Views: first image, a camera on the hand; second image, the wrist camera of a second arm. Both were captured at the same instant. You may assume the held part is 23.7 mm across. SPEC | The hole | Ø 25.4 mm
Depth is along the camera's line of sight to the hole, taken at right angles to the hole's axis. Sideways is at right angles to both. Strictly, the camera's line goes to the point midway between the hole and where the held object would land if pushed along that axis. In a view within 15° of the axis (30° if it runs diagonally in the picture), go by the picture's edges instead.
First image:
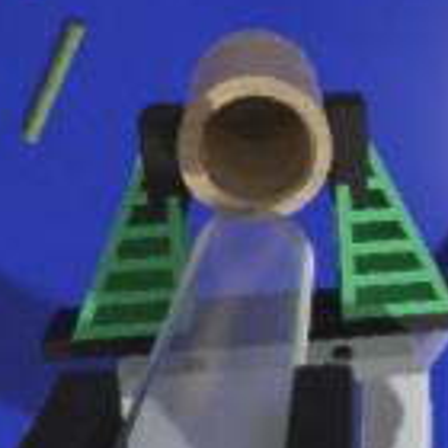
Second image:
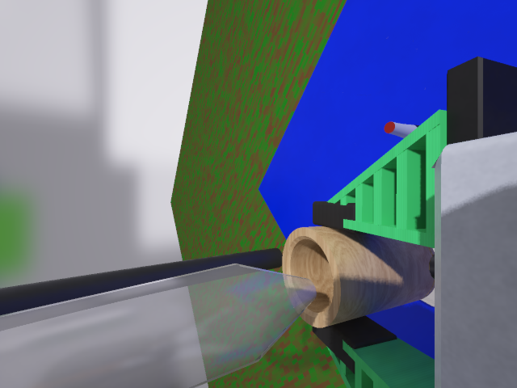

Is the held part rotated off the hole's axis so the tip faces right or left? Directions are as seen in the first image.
right
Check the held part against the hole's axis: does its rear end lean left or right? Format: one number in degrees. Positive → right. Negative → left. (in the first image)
-5.9
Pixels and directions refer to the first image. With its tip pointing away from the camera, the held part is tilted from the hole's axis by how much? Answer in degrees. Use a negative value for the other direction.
0.7
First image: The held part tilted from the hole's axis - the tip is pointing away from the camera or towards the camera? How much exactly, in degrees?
0.7 degrees away
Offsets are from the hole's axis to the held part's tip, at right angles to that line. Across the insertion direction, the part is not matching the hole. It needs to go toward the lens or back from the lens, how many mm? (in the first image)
Toward the lens, 13.0 mm.
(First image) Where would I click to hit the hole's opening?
(255, 151)
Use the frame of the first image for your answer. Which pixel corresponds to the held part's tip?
(263, 220)
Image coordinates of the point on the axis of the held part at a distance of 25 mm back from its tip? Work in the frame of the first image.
(251, 271)
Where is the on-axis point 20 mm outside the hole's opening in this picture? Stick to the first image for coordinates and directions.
(255, 184)
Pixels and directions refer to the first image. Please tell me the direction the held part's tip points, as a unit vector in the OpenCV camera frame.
[0.02, -0.30, 0.95]
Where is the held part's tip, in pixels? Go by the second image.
(310, 288)
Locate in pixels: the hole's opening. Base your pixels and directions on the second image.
(306, 274)
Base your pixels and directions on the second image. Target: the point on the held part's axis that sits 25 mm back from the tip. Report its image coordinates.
(229, 313)
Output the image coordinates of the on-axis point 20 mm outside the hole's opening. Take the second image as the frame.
(255, 283)
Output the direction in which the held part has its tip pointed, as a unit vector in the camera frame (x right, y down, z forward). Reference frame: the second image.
[0.91, -0.09, 0.40]
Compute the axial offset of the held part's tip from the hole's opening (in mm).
8.3
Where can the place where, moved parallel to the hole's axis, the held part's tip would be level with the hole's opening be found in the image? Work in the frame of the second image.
(331, 284)
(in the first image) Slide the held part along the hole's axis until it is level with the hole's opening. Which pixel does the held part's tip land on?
(263, 205)
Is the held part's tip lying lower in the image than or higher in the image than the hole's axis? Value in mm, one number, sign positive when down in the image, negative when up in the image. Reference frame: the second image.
4.4
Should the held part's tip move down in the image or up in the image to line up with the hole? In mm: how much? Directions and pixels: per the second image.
4.4 mm up
